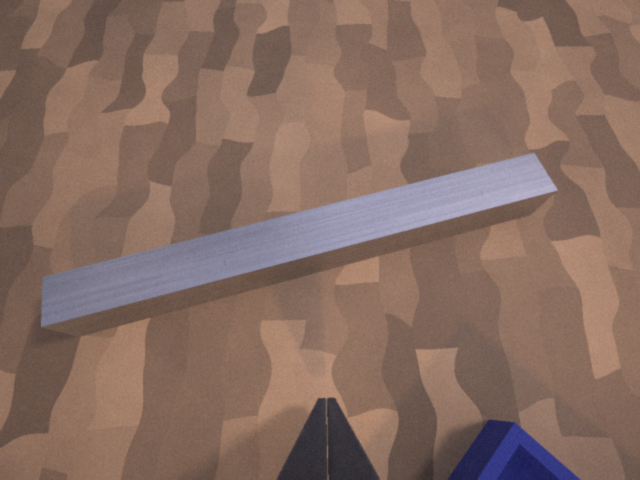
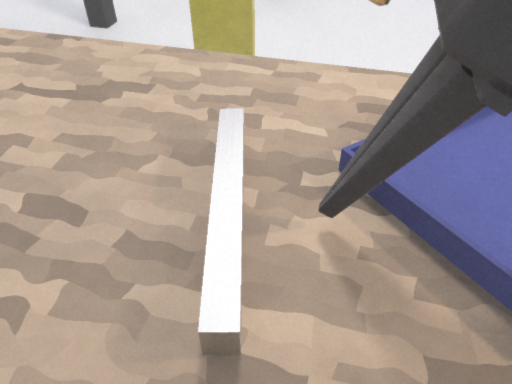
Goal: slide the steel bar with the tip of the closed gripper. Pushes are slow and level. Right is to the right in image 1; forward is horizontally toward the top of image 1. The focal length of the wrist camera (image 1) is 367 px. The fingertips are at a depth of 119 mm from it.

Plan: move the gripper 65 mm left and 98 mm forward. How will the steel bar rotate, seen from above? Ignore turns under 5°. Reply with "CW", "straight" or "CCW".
CW

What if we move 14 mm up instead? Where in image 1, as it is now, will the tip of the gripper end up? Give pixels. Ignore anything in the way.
[326, 412]

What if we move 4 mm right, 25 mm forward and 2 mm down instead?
[338, 334]

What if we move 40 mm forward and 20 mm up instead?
[325, 275]
